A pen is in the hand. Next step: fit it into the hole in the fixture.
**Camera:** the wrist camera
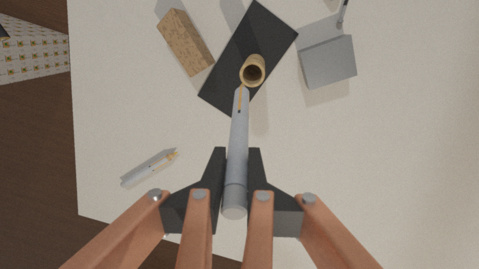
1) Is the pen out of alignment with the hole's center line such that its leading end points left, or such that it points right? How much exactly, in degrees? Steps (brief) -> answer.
Leading end at (242, 83)
50 mm back along its center line: (240, 120)
If it were straight, that would be at (235, 101)
The difference has a component of 4.5 px right
At about 1.64 px/mm, that's 4.5 / 1.64 = 2.7 mm
Its rear end leans asin(2.7 / 50) = 3° that way, so its leading end points left
Final answer: Left, 3°
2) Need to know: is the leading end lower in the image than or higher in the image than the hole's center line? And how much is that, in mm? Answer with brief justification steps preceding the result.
Leading end at (242, 83), hole at (252, 74)
Gap along the axis ≈ 12.1 mm
Pushed straight in, it lands at (244, 80)
Its miss has a component of 5.7 px down in the image
Scale that way ≈ 1.2 px/mm
Offset = 5.7 / 1.2 = 4.8 mm
Final answer: Lower, 4.8 mm
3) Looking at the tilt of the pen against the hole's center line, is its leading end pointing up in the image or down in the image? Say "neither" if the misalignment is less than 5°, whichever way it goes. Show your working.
Leading end at (242, 83)
50 mm back along its center line: (240, 120)
If it were straight, that would be at (235, 101)
The difference has a component of 19.4 px down in the image
At about 1.56 px/mm, that's 19.4 / 1.56 = 12.4 mm
Its rear end leans asin(12.4 / 50) = 14° that way, so its leading end points up in the image
Final answer: Up
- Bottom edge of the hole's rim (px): (251, 84)
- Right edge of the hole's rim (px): (261, 74)
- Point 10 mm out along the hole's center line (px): (251, 76)
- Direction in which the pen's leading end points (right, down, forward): [0.04, -0.64, 0.77]
